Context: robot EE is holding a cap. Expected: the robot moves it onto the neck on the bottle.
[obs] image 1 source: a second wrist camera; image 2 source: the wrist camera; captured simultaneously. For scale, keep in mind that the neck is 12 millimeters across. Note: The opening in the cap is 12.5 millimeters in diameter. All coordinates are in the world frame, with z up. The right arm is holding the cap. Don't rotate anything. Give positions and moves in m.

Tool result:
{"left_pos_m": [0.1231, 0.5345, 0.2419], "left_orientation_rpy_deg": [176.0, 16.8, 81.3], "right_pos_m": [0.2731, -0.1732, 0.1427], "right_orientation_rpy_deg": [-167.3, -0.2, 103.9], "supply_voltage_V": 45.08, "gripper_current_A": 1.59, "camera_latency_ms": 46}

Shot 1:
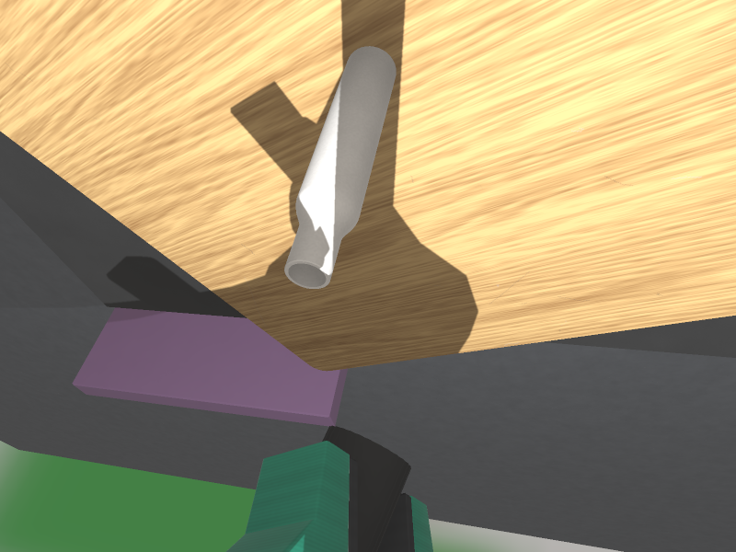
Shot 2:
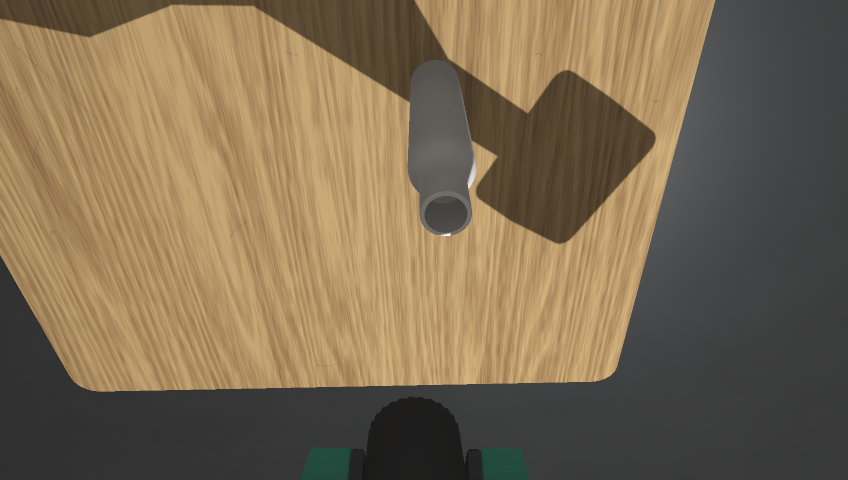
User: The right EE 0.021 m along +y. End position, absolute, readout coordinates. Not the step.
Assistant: [0.2731, -0.1522, 0.1427]

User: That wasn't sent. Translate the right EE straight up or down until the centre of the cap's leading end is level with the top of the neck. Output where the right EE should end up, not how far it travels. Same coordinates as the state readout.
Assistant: [0.2731, -0.1732, 0.1010]
